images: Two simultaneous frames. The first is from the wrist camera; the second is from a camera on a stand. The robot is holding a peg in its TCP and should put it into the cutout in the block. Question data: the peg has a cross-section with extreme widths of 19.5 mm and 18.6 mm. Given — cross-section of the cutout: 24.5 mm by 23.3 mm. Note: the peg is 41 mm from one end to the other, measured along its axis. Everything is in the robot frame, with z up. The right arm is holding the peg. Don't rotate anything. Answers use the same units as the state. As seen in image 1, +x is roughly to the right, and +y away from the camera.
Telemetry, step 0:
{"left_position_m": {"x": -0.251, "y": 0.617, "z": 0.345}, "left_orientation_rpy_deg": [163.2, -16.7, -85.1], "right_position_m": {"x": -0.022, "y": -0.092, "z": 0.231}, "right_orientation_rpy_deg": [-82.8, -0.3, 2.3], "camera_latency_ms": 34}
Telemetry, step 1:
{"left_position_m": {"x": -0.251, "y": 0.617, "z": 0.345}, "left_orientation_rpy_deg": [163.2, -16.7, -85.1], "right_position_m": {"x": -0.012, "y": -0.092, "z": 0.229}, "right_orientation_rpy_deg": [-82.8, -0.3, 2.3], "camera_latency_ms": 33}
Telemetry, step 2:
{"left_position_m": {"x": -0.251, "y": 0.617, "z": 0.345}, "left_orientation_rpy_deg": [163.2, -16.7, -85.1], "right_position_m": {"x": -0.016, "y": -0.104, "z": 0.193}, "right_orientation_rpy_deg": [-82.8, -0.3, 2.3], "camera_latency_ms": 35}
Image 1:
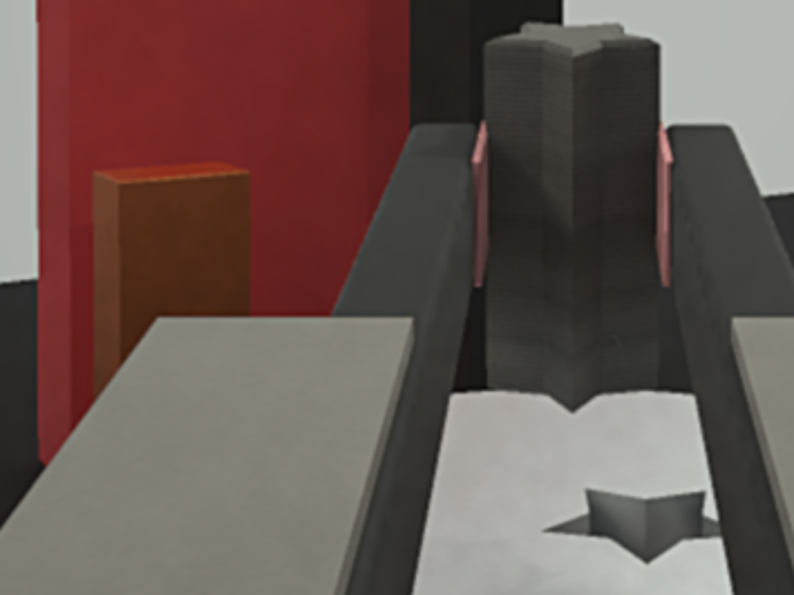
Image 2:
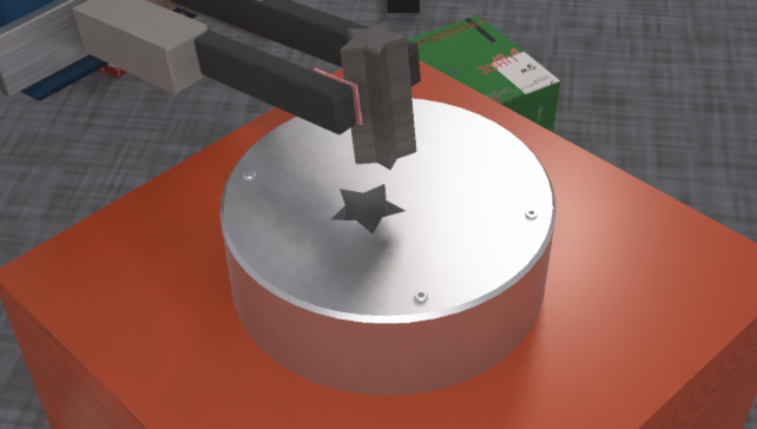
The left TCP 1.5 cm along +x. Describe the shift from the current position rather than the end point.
{"x": 0.015, "y": 0.000, "z": 0.000}
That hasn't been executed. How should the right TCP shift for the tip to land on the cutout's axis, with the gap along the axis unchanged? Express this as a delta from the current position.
{"x": 0.009, "y": 0.001, "z": 0.000}
